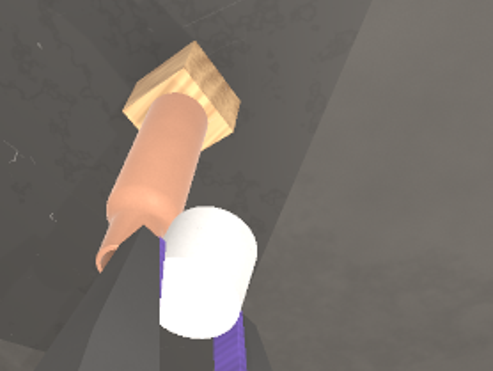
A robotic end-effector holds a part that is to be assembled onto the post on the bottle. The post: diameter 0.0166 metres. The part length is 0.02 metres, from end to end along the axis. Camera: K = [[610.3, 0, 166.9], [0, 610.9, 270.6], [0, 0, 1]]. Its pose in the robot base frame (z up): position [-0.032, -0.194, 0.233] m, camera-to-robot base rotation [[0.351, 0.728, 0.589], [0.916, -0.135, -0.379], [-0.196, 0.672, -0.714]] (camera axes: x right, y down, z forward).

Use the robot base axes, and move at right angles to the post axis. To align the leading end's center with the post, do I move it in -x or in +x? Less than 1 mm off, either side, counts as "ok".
+x

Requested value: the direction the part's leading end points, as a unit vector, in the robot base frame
[0.12, 0.06, -0.99]

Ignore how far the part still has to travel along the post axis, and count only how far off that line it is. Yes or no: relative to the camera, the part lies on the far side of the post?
No

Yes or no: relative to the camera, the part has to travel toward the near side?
No

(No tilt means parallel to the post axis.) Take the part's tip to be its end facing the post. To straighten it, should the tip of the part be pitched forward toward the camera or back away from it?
The tip should be pitched forward toward the camera.

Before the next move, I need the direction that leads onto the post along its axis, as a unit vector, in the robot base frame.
[0.00, 0.00, -1.00]

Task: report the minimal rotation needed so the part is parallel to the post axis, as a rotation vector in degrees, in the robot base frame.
[-3, 7, 0]

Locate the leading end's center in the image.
x=211, y=246

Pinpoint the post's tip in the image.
x=123, y=267

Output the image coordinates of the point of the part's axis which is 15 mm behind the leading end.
x=194, y=285

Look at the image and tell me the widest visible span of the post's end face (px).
58 px

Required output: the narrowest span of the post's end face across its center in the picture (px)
40 px

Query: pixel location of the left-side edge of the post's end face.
x=95, y=258

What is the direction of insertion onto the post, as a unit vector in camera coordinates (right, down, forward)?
[0.20, -0.67, 0.71]

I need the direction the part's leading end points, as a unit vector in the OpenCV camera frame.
[0.29, -0.59, 0.76]

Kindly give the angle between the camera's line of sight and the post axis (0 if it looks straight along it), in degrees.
45.4°

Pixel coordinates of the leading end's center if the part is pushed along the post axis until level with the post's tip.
x=221, y=201
